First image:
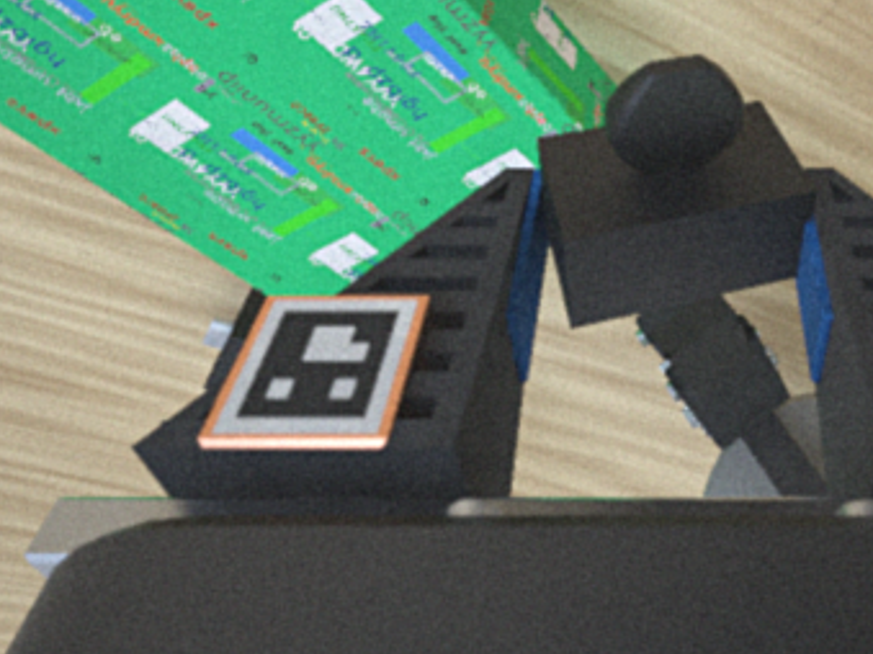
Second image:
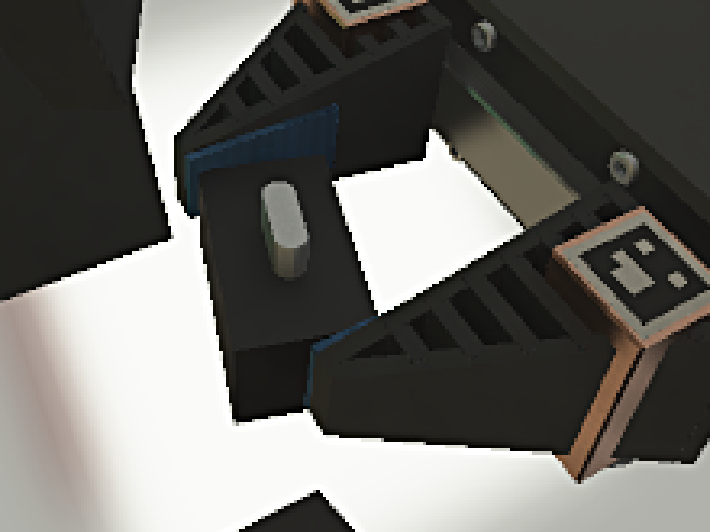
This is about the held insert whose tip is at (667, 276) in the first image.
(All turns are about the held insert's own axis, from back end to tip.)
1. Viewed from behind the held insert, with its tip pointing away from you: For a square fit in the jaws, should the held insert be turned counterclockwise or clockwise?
clockwise
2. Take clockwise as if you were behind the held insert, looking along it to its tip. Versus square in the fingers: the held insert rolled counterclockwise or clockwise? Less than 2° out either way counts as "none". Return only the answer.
counterclockwise
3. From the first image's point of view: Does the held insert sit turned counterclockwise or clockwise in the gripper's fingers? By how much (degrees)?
counterclockwise, 17°
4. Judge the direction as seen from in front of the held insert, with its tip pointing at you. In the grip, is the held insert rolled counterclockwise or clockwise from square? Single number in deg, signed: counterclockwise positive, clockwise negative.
-17
